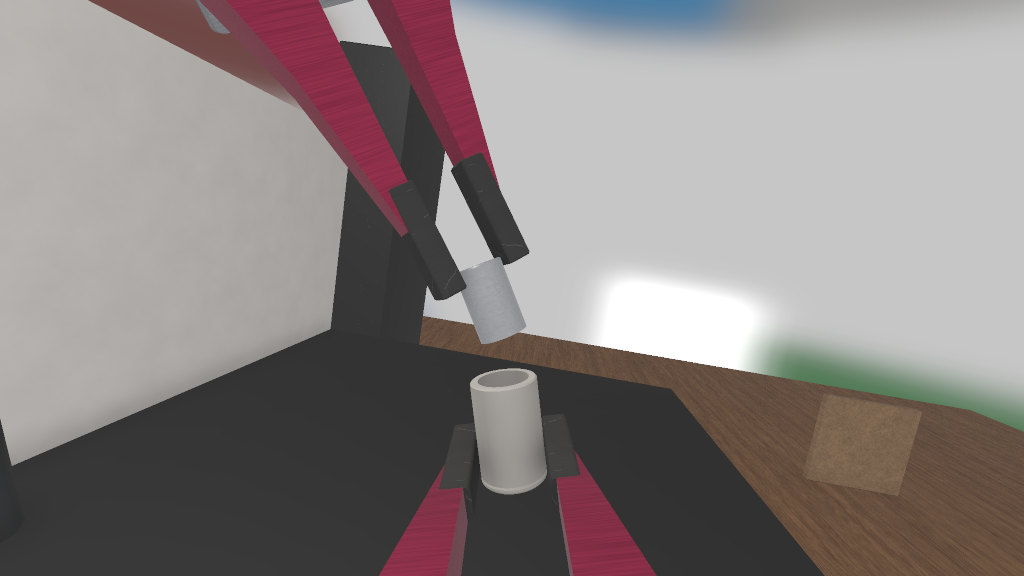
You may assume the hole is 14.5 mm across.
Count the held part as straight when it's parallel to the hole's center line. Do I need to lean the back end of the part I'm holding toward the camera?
Yes.
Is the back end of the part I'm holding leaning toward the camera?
No.
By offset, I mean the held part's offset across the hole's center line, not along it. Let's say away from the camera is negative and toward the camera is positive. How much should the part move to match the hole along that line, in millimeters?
+5 mm
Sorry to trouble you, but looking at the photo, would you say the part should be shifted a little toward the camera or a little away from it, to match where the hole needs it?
toward
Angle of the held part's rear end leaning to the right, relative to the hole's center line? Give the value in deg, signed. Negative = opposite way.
-15
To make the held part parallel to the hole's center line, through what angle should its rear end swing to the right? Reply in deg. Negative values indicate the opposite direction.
15
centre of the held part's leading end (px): (503,334)
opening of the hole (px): (503,378)
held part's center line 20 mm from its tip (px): (478,270)
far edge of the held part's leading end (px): (503,330)
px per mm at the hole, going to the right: 3.6
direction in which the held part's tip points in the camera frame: [0.36, 0.93, 0.08]
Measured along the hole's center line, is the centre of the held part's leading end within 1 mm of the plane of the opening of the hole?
no
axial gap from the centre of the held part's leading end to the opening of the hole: 11 mm
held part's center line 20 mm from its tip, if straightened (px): (496,265)
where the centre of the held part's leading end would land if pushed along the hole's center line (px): (508,372)
